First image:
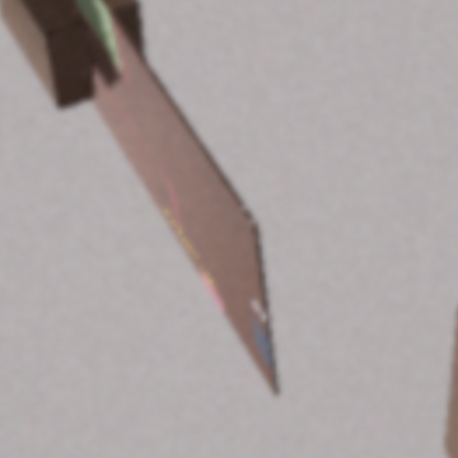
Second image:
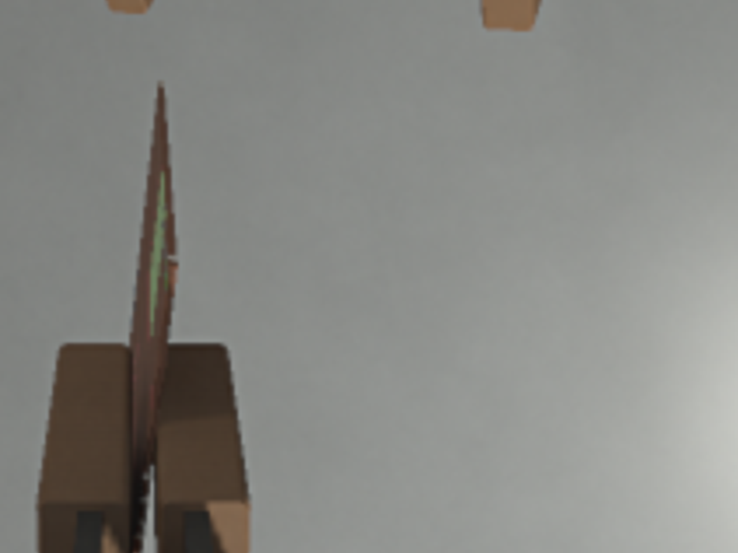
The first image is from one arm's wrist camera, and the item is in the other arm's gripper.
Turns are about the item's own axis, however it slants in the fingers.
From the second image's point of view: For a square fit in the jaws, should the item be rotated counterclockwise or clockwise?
counterclockwise
